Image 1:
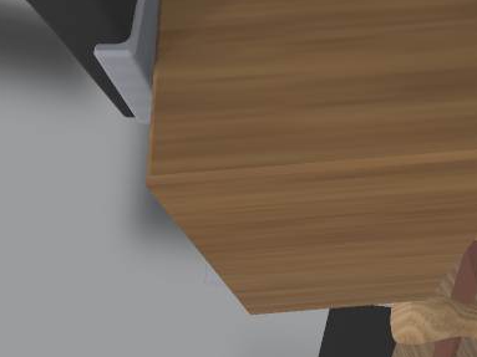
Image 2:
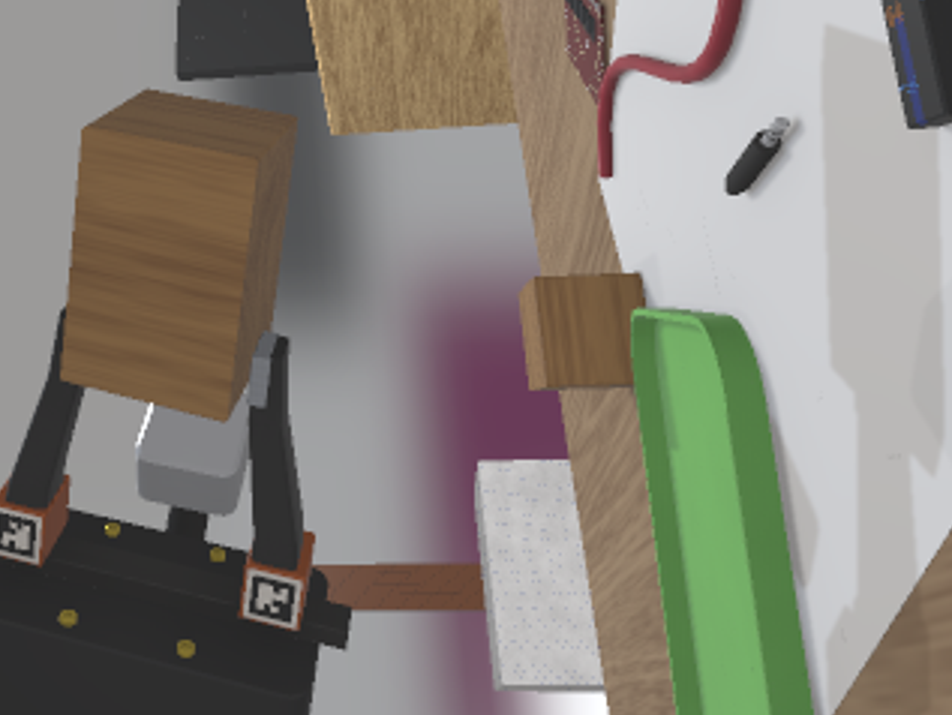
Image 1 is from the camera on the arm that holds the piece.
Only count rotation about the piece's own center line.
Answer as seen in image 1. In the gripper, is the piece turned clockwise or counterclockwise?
counterclockwise
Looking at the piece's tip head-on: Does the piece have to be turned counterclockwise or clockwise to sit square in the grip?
counterclockwise
